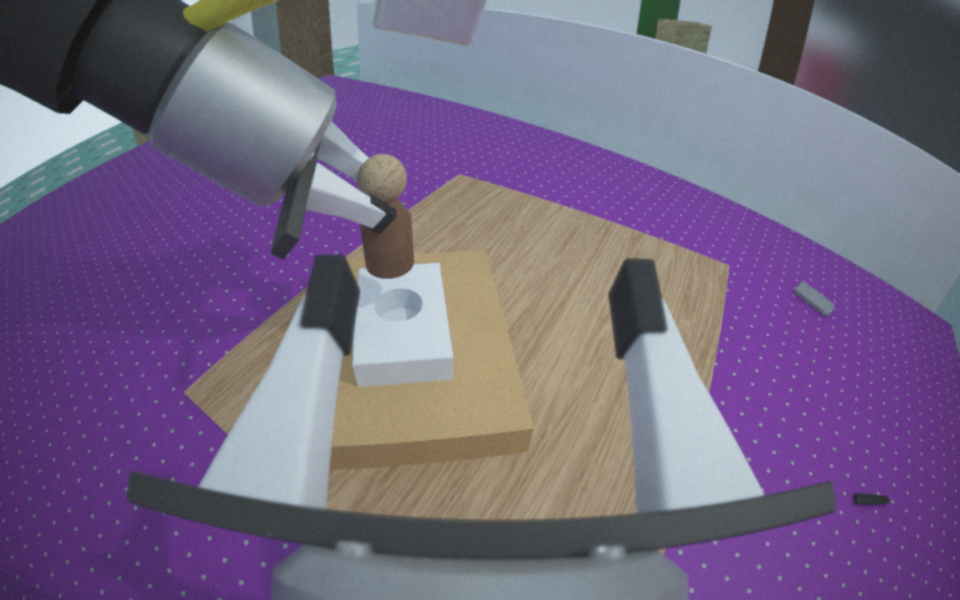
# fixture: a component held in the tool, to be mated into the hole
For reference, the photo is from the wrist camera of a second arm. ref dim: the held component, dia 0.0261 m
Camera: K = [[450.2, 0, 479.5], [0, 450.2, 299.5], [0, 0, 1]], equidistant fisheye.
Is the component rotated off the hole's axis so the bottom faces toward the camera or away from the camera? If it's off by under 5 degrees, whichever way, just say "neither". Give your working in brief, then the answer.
If it were straight, the component would be seen about 53° from end-on
It's seen about 53° from end-on
Its top leans 53 - 53 = 0°
Answer: neither
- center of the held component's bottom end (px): (390, 264)
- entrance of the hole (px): (398, 304)
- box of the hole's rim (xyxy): [374, 288, 422, 321]
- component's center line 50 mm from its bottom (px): (381, 179)
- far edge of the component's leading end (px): (388, 250)
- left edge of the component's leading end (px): (366, 266)
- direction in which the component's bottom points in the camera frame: [-0.04, 0.74, 0.67]
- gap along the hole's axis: 29.5 mm
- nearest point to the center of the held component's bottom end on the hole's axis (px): (394, 263)
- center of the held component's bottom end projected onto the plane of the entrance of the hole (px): (394, 305)
